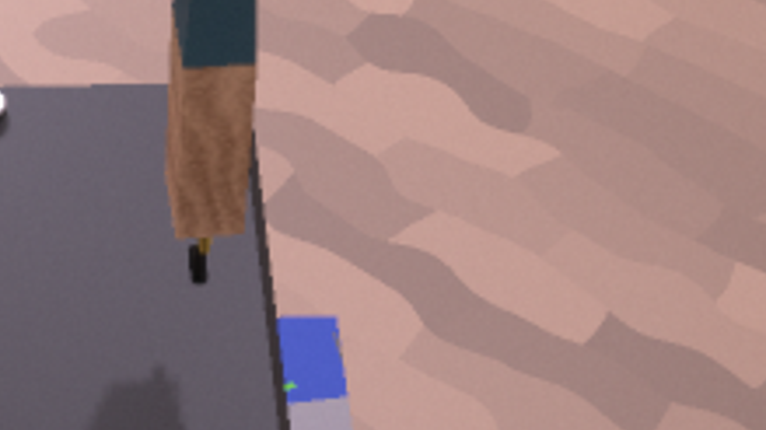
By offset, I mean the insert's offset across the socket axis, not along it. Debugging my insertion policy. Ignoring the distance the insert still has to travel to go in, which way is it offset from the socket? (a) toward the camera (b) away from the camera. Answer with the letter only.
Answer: a
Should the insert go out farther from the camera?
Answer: Yes
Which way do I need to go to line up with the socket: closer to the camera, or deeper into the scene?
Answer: Deeper into the scene.
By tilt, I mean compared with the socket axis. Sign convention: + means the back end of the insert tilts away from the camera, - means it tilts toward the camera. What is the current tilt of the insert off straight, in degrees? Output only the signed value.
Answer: -2
